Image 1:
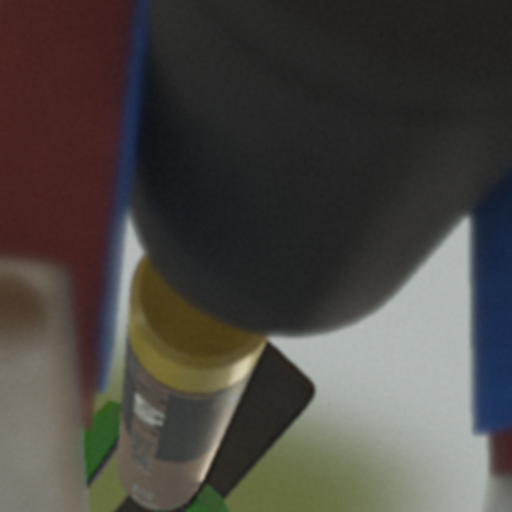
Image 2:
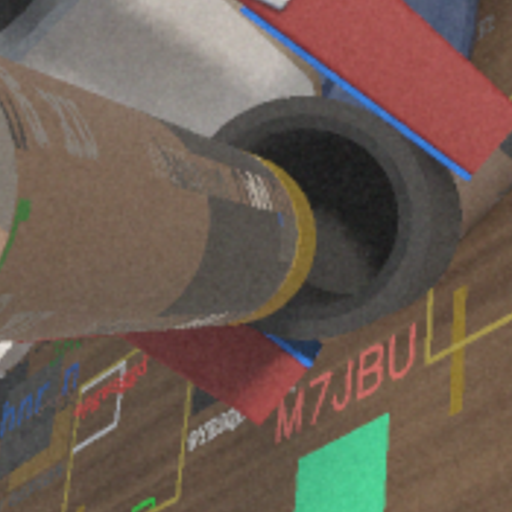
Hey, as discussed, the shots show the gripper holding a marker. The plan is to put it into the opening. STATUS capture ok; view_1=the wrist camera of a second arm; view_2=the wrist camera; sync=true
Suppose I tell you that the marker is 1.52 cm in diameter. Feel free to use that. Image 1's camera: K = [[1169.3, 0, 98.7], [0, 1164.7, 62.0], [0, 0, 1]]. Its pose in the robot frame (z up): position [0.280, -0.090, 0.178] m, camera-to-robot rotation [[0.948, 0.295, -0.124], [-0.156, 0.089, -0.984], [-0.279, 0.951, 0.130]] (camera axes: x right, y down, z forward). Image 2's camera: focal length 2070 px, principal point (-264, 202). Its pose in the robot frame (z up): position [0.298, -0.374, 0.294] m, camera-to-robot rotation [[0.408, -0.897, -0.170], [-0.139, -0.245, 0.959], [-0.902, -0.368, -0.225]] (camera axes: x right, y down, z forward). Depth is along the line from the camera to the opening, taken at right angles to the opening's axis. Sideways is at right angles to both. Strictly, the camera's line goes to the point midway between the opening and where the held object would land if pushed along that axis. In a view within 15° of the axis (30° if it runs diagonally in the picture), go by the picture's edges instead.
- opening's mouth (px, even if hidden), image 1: (278, 186)
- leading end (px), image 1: (204, 293)
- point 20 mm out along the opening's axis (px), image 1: (243, 262)
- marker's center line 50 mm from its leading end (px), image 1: (176, 403)
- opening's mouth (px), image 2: (302, 217)
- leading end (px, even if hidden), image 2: (228, 238)
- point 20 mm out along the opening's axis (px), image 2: (271, 218)
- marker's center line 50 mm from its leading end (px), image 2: (98, 219)
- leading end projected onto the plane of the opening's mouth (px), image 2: (277, 234)
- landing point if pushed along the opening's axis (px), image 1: (242, 191)

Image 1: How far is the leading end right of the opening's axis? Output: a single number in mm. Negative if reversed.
-2.5

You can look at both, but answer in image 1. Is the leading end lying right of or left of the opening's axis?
left

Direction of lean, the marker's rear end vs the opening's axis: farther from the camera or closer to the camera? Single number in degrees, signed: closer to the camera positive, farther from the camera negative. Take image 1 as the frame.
1

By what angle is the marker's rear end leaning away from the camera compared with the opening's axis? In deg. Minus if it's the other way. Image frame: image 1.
-1

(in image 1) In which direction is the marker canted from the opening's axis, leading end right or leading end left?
left

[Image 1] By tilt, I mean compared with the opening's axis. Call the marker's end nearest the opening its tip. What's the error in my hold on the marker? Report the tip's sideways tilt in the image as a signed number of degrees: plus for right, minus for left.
-2°

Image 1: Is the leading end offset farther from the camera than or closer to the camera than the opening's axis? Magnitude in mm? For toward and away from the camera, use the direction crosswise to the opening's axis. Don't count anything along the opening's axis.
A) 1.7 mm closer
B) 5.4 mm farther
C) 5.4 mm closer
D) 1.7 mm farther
A
